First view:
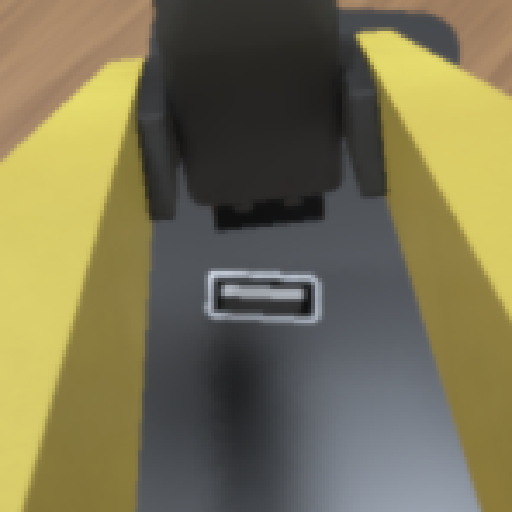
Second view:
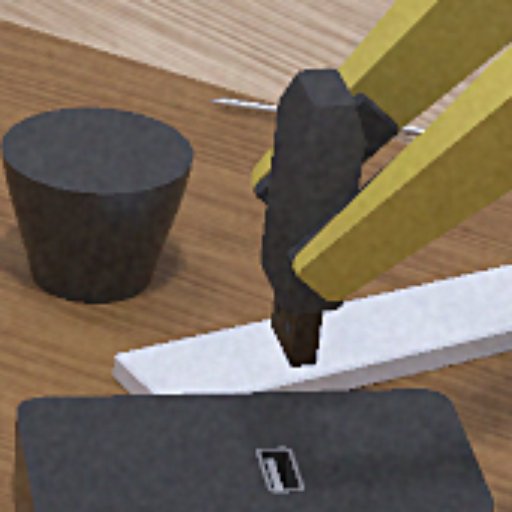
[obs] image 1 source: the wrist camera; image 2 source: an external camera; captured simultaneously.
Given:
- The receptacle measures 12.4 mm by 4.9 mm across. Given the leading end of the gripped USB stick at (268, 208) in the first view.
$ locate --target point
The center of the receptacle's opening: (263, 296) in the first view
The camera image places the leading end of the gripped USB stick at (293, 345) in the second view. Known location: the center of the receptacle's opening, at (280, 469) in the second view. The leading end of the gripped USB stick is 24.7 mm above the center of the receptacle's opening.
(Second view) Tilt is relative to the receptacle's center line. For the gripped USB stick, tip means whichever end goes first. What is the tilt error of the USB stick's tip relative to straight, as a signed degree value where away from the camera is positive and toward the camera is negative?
+7°
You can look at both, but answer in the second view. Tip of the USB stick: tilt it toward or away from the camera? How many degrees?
Toward, 7°
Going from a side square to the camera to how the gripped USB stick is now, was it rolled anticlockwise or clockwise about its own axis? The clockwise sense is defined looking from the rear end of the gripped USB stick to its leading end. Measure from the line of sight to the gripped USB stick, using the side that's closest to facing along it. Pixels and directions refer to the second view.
anticlockwise
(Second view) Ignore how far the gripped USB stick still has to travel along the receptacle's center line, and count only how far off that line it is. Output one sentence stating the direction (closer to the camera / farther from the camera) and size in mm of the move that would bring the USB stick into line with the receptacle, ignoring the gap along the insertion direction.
Move it 1 mm farther from the camera.
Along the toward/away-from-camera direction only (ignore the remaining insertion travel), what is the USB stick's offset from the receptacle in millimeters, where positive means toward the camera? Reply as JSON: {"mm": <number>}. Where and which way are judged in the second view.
{"mm": 1}
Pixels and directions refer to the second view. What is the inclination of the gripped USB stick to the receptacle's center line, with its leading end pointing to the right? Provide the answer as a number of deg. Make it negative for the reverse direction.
-1
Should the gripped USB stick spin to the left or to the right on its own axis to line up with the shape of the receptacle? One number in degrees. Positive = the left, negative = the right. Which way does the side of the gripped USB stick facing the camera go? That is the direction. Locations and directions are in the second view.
7
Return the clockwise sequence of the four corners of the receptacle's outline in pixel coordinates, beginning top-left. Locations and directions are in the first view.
(213, 275), (314, 281), (313, 318), (211, 312)
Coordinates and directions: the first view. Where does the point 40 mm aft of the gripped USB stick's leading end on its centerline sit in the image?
(245, 15)
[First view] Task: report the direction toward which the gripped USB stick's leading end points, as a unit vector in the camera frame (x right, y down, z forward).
[0.10, 0.54, 0.84]
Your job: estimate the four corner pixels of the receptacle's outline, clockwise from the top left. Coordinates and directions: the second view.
(259, 450), (287, 450), (300, 489), (272, 490)
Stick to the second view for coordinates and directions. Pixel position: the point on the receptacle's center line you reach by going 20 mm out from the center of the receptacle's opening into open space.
(289, 367)
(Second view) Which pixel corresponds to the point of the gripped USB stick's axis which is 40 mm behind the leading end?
(319, 137)
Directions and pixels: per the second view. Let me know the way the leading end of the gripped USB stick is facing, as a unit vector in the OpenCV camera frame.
[-0.08, 0.76, 0.65]
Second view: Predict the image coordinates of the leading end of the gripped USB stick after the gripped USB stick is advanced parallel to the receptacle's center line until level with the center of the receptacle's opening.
(280, 473)
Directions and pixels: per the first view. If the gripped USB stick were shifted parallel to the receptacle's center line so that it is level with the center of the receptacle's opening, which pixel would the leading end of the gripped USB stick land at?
(255, 296)
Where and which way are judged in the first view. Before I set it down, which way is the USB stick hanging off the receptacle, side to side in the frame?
Left
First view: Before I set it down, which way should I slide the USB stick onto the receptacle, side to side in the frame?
Right
